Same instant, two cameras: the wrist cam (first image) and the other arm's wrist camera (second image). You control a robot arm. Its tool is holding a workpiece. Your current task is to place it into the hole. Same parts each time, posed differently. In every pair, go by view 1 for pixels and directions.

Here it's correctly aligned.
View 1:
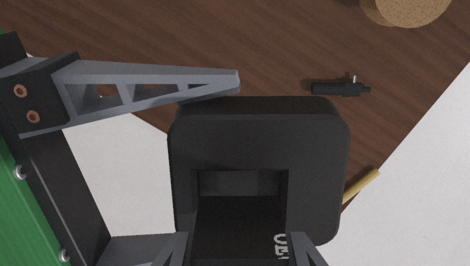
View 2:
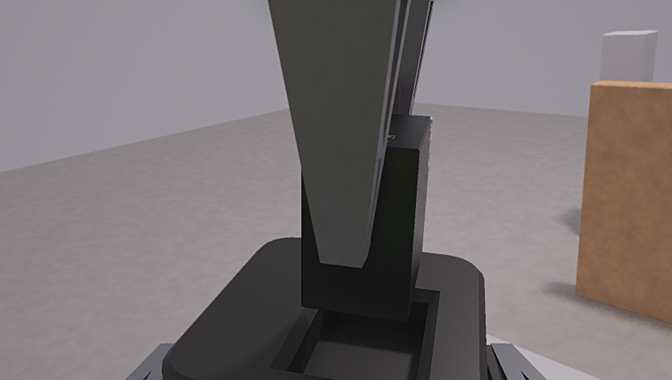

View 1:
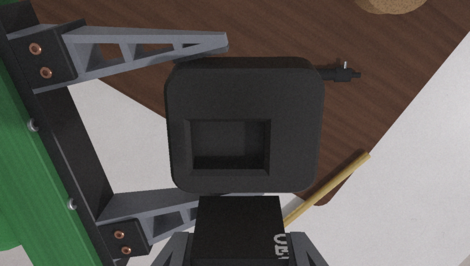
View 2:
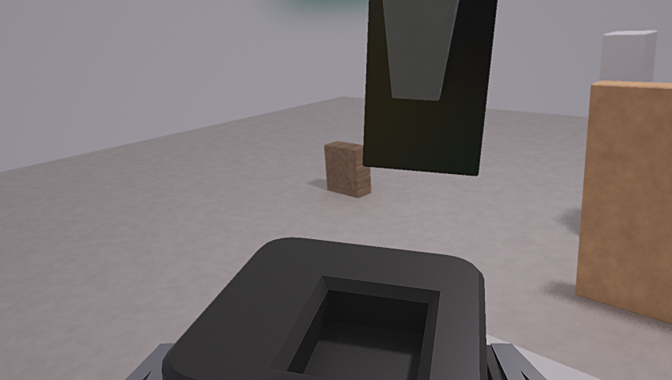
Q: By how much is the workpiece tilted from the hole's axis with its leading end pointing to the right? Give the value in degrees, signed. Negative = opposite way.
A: 0.0
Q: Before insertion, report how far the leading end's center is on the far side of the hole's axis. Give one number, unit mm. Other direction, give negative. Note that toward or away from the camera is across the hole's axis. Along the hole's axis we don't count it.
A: 7
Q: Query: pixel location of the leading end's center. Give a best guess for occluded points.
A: (239, 217)
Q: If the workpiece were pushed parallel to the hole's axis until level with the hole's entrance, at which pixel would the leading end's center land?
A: (239, 166)
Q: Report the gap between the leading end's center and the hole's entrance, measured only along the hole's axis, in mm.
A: 28 mm
